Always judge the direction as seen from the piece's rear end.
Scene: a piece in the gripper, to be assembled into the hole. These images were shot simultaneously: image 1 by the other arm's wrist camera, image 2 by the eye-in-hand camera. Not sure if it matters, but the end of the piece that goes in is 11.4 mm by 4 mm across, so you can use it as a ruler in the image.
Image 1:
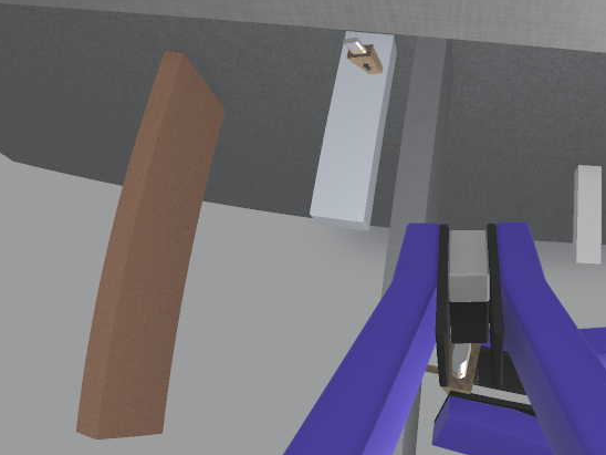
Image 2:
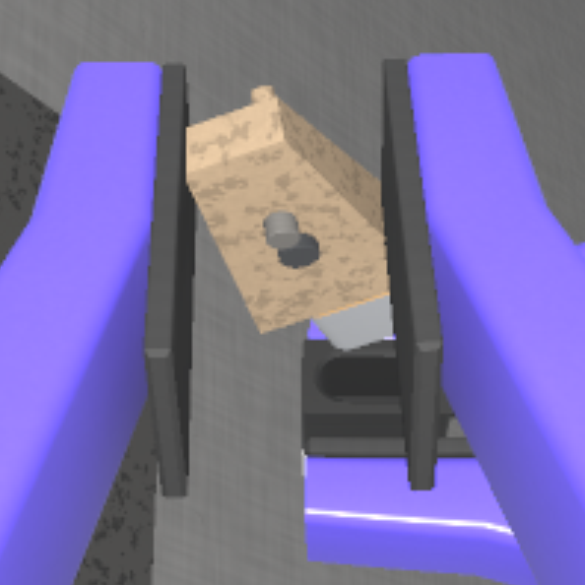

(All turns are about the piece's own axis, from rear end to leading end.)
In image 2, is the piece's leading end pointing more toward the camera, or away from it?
away

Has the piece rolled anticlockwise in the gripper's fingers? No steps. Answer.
yes

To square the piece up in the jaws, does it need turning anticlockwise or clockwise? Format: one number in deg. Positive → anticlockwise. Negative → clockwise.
-7
